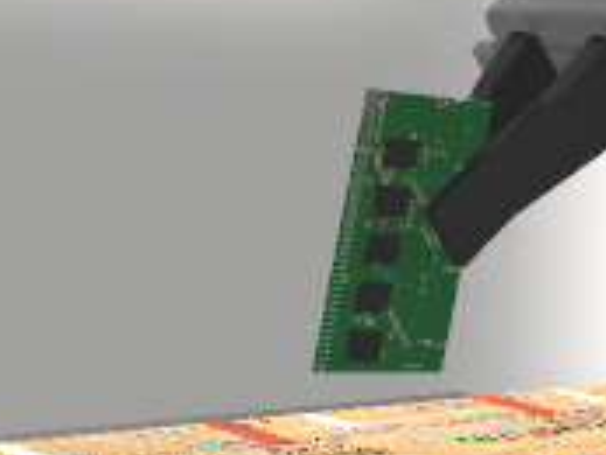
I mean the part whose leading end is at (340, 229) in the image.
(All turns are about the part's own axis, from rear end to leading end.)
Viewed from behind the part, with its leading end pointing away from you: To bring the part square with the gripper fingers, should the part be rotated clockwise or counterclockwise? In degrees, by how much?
9 deg clockwise

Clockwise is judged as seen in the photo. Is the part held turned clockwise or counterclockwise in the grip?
Clockwise

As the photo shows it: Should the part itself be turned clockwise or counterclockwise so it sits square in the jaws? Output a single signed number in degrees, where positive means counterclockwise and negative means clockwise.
9
